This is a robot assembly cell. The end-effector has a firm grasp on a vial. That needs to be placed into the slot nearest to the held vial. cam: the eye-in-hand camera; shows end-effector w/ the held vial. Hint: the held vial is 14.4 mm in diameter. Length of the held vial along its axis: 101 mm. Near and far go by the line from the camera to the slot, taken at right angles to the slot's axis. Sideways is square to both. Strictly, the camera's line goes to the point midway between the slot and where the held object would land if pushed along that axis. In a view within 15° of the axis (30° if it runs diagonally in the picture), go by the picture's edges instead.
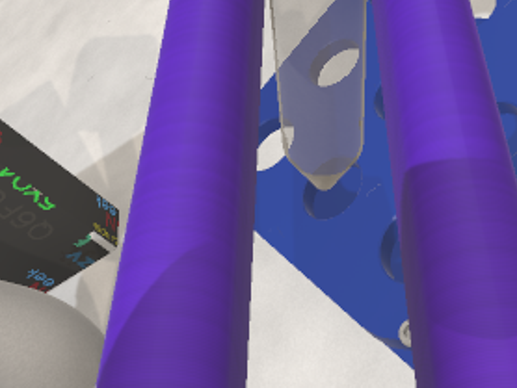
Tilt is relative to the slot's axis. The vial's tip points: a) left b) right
a
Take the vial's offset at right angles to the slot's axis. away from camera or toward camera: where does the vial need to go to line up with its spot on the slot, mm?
away from camera, 8 mm
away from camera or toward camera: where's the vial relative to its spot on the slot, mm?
toward camera, 8 mm
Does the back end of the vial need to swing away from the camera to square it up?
Yes
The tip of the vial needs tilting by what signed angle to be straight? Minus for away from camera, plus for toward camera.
+21°
